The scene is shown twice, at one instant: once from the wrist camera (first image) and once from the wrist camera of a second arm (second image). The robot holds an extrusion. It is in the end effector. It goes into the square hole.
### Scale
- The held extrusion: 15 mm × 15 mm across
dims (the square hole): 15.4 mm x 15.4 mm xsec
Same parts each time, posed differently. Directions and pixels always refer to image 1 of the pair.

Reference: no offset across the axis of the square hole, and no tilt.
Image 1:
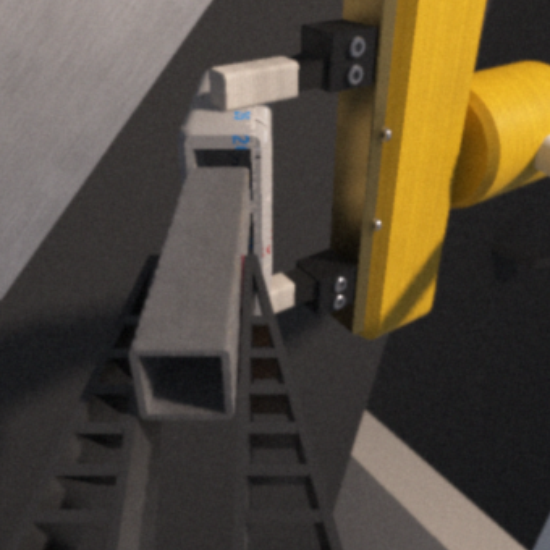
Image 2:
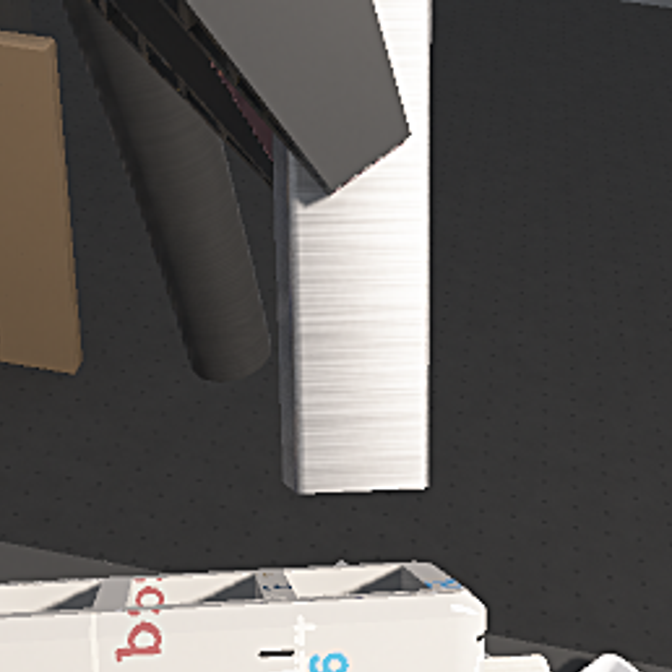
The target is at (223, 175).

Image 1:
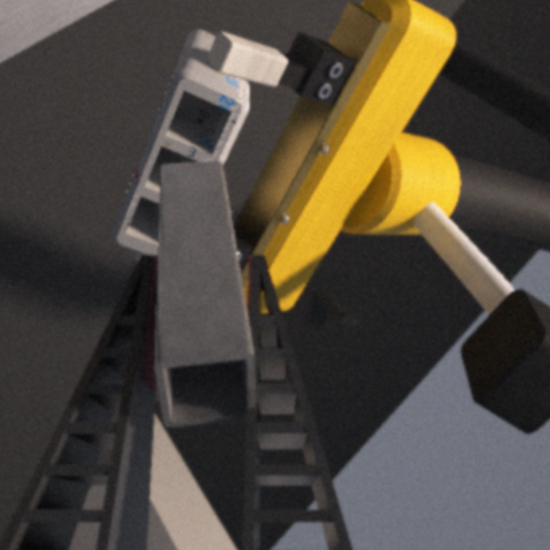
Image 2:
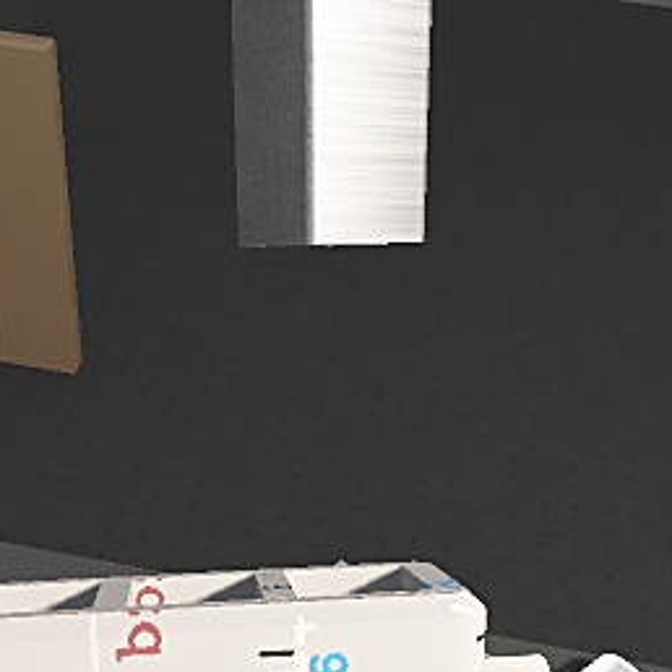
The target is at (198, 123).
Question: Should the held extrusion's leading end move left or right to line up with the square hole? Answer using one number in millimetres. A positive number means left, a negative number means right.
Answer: 1.8
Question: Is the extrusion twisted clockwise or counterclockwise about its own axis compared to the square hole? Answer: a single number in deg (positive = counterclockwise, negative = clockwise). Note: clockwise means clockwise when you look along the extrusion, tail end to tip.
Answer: 26
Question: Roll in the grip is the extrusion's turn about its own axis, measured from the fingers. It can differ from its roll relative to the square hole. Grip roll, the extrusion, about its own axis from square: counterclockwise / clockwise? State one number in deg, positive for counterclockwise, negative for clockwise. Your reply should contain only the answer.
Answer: 0
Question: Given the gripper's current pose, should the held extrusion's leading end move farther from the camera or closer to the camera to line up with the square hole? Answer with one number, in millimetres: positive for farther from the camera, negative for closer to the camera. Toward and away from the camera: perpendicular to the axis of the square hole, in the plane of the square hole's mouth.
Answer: -3.0

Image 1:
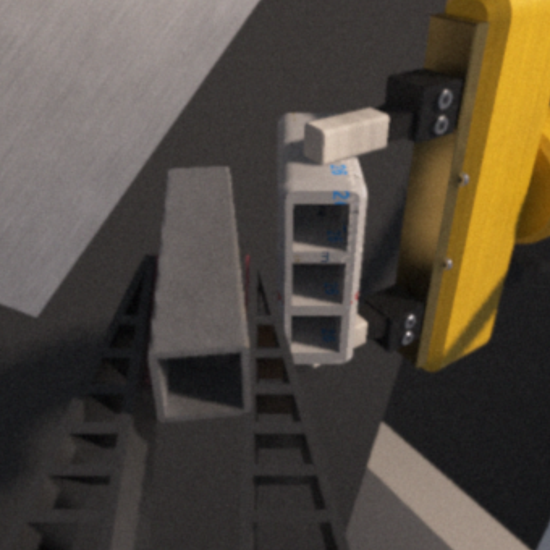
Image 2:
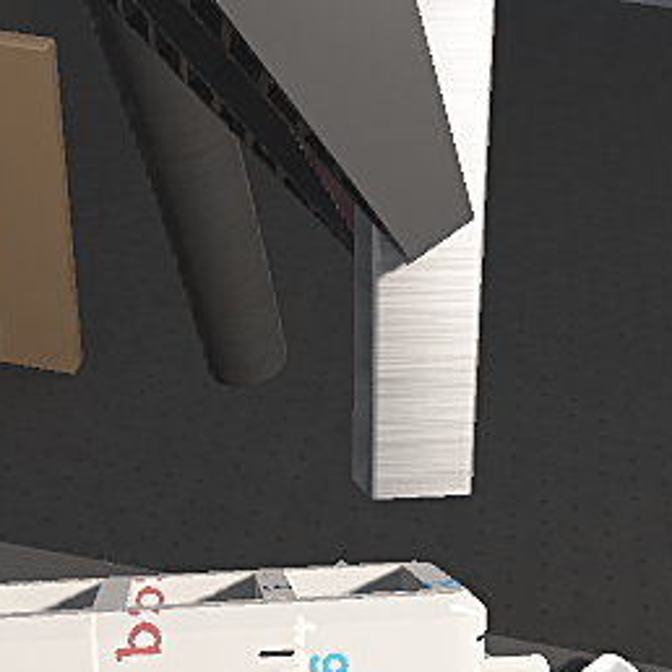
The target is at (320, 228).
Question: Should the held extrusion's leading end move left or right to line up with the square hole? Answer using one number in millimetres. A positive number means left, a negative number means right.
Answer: -31.9
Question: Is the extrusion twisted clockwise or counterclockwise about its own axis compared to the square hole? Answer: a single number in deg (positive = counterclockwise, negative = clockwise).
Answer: 0
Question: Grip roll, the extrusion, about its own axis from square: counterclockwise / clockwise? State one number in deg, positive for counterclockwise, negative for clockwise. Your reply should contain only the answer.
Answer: 0
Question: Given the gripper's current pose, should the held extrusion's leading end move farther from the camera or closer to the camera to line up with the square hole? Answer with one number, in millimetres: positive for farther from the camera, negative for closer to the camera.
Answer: 12.5
